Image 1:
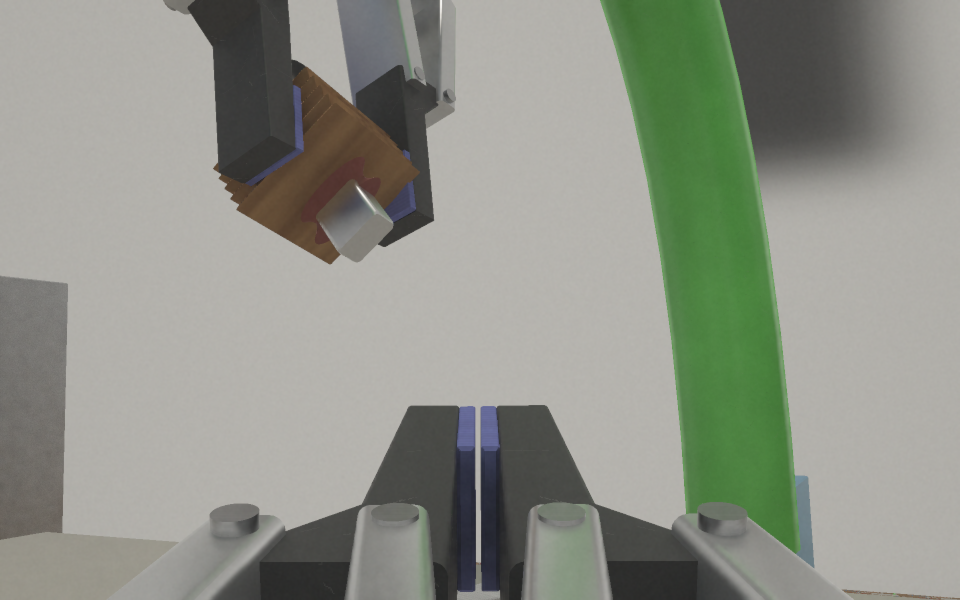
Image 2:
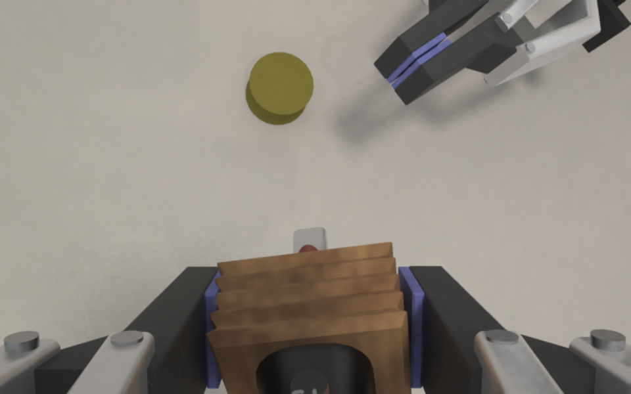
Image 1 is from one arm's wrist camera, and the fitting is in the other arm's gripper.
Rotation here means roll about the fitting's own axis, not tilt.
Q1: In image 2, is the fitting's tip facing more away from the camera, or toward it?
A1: Away

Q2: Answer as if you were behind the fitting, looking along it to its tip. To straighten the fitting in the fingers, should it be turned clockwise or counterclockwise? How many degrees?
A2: 7.6 degrees clockwise
